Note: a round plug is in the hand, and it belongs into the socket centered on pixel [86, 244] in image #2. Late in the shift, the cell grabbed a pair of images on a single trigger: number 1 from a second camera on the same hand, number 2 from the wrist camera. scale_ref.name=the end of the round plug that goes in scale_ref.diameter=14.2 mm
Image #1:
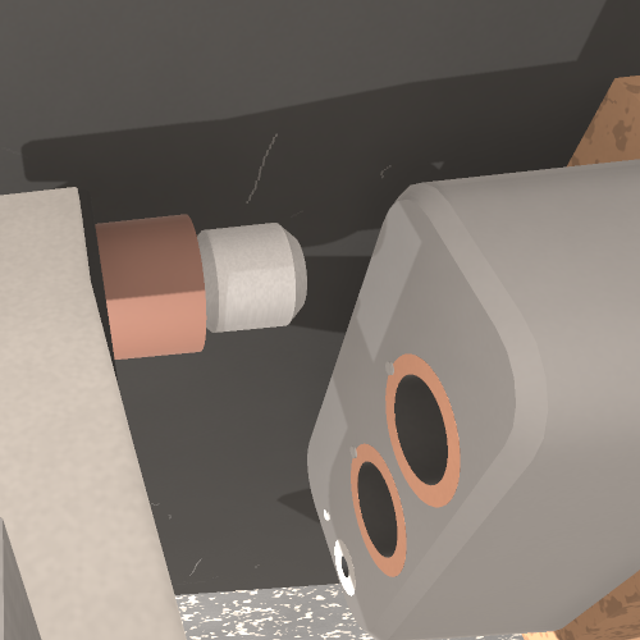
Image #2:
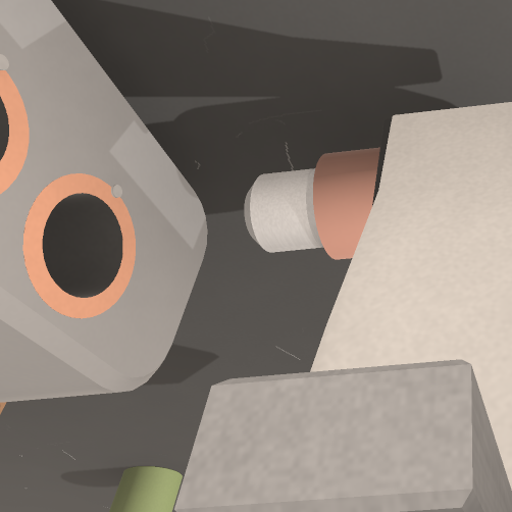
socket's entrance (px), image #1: [419, 429]
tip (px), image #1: [294, 272]
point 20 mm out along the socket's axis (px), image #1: [270, 441]
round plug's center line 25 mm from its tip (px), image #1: [112, 291]
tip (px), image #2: [257, 214]
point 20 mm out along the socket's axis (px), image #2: [221, 231]
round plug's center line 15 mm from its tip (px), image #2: [338, 205]
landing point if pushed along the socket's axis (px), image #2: [180, 222]
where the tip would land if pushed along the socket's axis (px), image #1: [403, 261]
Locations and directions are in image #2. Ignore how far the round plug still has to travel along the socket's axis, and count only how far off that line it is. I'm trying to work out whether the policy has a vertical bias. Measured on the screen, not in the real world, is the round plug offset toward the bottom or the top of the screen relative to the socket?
Top
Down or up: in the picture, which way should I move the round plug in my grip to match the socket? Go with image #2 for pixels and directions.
down
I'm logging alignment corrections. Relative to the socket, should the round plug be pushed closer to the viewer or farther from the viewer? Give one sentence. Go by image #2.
It should be pushed closer to the viewer.
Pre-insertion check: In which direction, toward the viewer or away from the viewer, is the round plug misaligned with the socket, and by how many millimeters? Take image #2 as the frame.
Away from the viewer, 22.8 mm
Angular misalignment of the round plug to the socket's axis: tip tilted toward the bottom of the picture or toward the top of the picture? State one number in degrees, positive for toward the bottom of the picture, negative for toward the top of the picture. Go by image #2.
0.0
